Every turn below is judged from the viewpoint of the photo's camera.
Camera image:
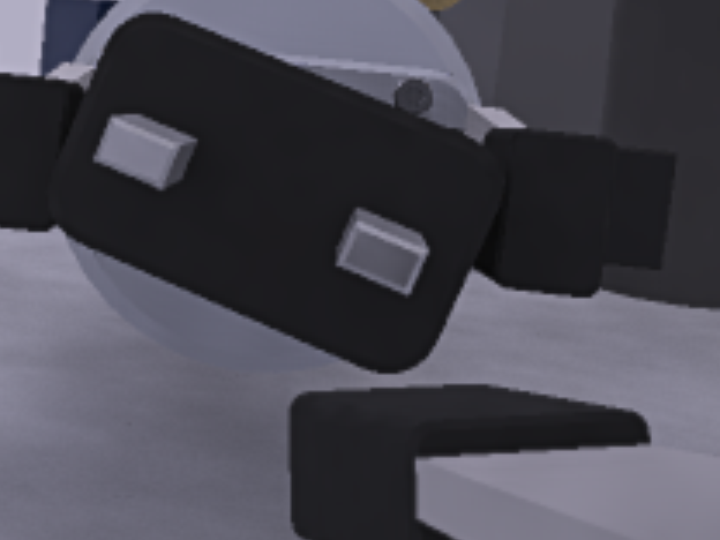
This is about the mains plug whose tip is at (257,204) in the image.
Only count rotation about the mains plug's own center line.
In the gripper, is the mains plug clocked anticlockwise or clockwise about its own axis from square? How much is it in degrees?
clockwise, 16°

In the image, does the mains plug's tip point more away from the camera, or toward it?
toward
